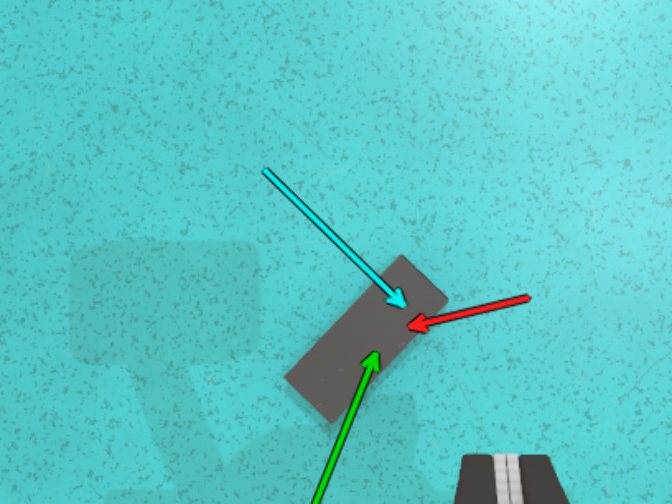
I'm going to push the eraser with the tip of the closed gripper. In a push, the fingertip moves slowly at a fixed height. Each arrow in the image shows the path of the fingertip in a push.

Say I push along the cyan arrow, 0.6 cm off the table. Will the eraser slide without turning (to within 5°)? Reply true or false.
false
